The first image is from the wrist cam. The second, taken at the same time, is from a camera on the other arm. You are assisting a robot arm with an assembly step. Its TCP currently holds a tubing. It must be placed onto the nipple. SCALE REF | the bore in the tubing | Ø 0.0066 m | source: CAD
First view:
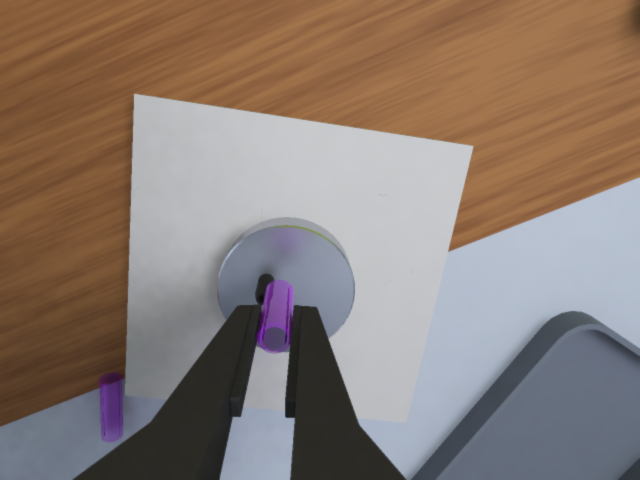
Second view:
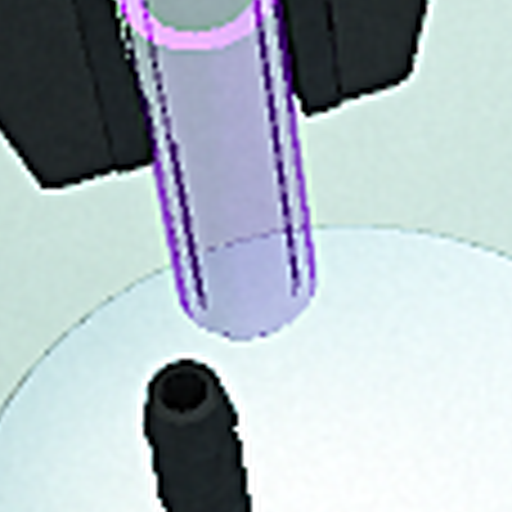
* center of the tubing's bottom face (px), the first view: [279, 292]
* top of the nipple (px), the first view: [262, 299]
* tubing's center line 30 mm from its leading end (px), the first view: [274, 337]
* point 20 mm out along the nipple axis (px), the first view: [257, 327]
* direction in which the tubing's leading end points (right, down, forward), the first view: [-0.04, -0.29, 0.96]
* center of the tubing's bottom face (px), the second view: [247, 281]
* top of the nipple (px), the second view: [183, 391]
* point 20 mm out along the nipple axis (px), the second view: [147, 214]
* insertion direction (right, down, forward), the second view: [-0.01, 0.59, 0.81]
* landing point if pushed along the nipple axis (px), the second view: [252, 313]
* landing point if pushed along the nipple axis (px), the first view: [280, 287]

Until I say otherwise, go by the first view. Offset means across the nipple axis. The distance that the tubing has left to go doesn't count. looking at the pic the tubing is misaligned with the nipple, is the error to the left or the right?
to the right

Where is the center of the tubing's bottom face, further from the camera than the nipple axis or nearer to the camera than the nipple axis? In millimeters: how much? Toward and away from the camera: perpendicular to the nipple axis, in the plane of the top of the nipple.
nearer, 5.0 mm

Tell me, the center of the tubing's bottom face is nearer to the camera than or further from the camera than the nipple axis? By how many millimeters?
nearer, 5.0 mm
